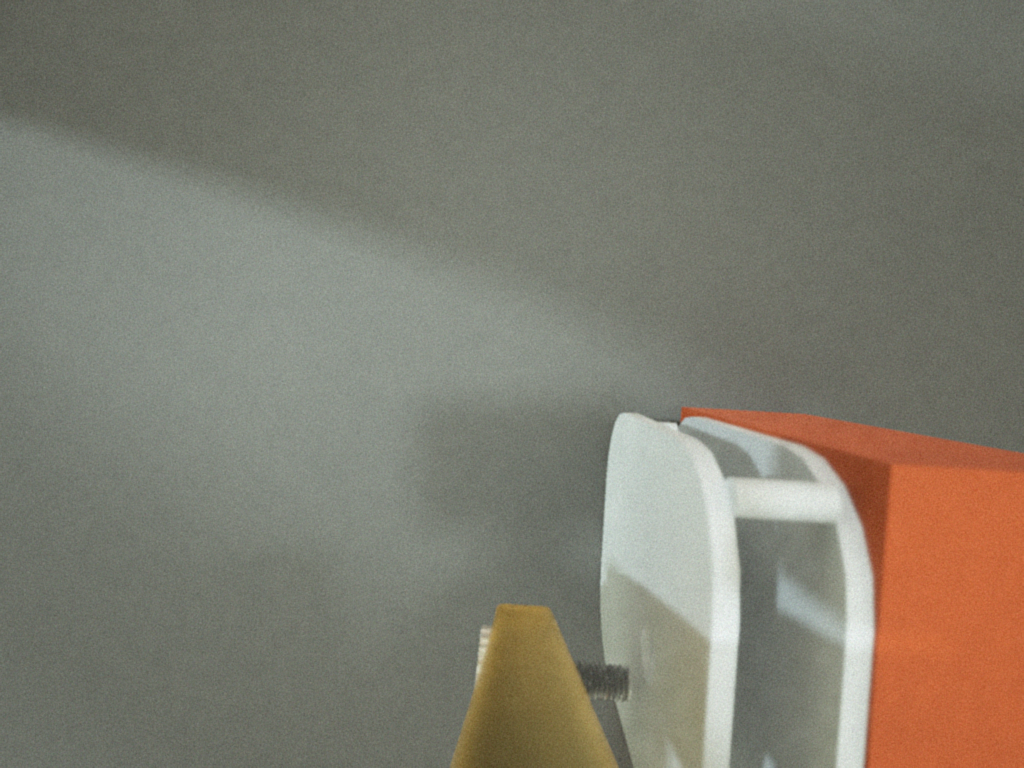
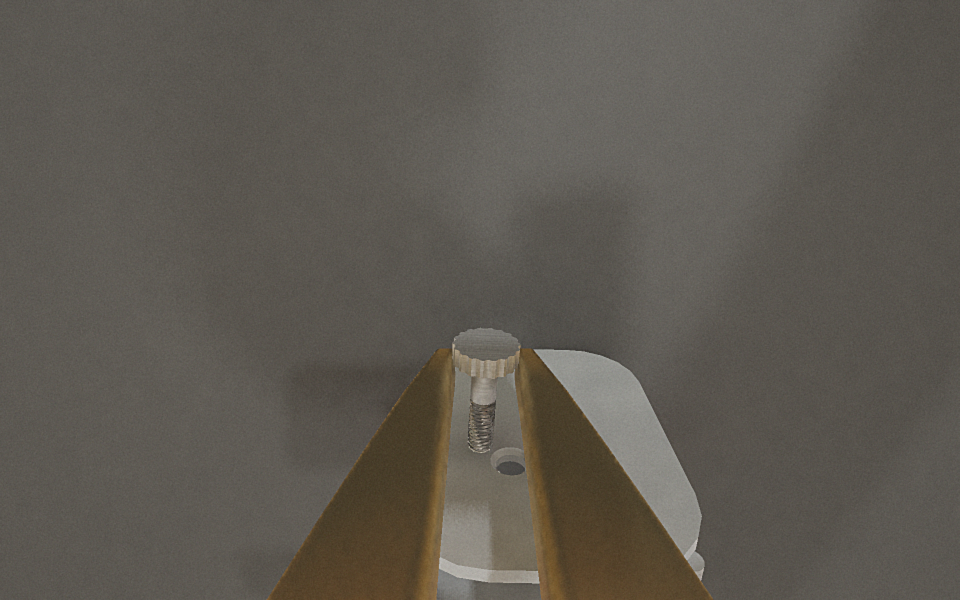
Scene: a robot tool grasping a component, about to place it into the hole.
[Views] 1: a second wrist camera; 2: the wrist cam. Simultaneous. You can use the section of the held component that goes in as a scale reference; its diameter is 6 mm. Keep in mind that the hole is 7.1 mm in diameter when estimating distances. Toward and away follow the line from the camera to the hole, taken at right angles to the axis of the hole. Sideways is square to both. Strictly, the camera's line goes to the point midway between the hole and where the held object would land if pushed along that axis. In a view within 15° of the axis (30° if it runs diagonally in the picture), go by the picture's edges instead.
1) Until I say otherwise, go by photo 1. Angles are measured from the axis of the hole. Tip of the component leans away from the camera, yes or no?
Yes

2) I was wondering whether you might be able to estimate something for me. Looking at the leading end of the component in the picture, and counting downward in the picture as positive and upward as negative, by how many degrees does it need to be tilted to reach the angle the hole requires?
-2°

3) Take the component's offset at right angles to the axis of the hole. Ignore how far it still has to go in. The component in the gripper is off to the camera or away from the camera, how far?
Away from the camera, 5.5 mm.

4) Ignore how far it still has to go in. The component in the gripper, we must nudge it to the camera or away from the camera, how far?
To the camera, 5.5 mm.

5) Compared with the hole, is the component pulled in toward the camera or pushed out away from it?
Pushed out

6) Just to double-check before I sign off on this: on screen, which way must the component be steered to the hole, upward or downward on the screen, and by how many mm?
Upward, 5.2 mm

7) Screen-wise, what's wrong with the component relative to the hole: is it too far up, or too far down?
It's too far down on the screen.
